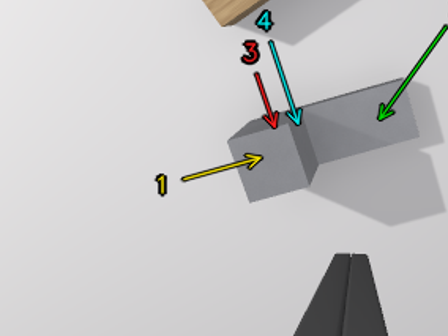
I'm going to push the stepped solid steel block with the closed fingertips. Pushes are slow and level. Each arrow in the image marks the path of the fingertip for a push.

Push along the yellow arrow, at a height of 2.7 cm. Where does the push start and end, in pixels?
From [183, 179] to [260, 158]

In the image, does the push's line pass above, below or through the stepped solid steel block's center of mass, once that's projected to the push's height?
Through it

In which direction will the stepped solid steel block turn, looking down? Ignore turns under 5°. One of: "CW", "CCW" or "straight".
straight
